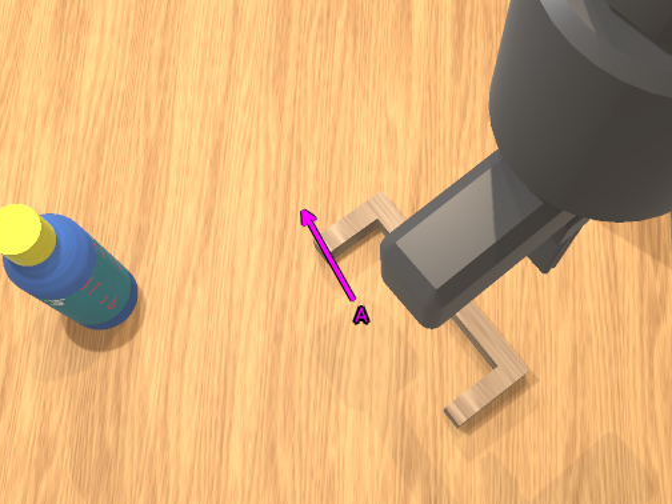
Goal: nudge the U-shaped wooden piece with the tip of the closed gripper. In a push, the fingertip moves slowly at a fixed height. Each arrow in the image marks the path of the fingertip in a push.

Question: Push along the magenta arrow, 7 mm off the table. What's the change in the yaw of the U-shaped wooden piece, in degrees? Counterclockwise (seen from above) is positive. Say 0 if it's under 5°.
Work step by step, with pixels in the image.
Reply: The push goes from (352, 298) to (303, 212).
In the image, it goes mostly up.
The center of mass is at (431, 296).
The push's line passes left of the center of mass.
Pushing up, left of the center of mass, turns it clockwise.
Answer: -14
